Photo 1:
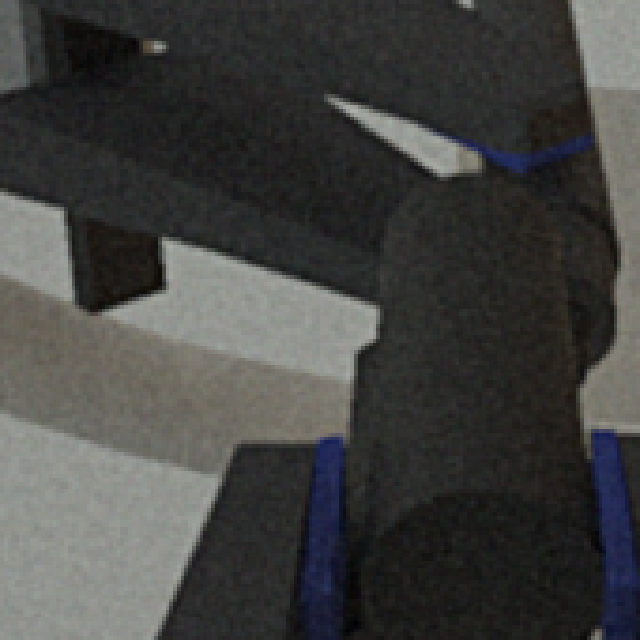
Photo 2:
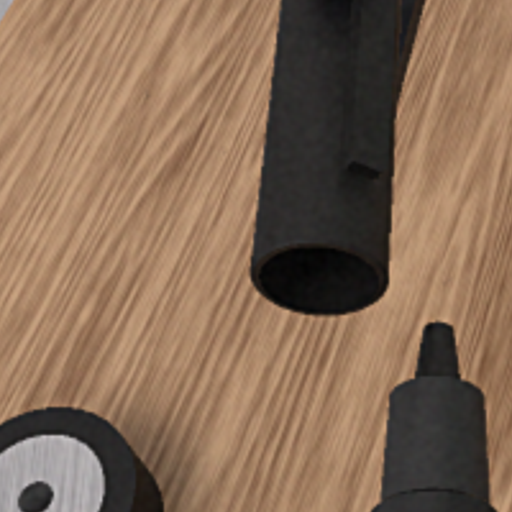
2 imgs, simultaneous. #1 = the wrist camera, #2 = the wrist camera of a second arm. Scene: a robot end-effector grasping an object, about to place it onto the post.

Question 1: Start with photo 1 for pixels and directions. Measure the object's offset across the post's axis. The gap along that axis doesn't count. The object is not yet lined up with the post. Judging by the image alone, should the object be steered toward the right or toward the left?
Toward the right
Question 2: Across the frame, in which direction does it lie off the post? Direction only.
left
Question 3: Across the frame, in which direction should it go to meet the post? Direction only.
right
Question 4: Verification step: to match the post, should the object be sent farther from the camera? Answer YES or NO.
YES
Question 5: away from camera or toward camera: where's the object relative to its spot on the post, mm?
toward camera, 12.2 mm
